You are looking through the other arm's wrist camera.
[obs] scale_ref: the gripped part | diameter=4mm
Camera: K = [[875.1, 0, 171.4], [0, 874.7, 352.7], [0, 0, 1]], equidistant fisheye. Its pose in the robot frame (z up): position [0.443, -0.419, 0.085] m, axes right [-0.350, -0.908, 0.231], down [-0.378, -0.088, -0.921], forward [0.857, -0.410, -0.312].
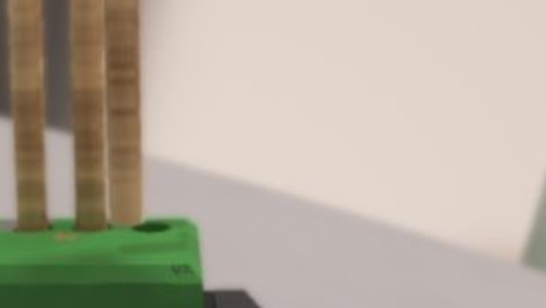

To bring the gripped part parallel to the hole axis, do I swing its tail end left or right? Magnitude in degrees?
right, 1°

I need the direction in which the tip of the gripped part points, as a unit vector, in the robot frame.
[-0.05, -0.24, -0.97]

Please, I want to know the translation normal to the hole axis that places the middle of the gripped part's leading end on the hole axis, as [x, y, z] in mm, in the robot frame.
[8.3, -5.6, 1.4]

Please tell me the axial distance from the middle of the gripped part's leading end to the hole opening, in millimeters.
3 mm

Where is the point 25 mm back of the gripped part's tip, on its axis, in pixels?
(121, 3)

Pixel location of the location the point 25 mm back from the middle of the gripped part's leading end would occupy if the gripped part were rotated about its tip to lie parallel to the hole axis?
(124, 2)

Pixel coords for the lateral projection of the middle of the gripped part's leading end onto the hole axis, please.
(150, 201)

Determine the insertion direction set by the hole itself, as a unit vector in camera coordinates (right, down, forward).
[0.00, 0.92, 0.40]

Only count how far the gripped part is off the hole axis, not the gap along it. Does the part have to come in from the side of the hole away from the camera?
No

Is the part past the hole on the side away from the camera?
No

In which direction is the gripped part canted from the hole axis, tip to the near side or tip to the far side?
near side

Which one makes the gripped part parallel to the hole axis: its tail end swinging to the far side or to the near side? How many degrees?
near side, 3°

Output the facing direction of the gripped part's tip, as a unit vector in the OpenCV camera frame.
[0.01, 0.94, 0.35]

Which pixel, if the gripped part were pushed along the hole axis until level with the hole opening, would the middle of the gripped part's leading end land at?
(126, 249)

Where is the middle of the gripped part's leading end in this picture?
(126, 222)

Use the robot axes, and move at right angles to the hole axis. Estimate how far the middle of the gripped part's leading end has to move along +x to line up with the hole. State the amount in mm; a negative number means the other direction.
8

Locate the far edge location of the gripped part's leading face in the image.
(126, 218)

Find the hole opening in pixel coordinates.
(150, 227)
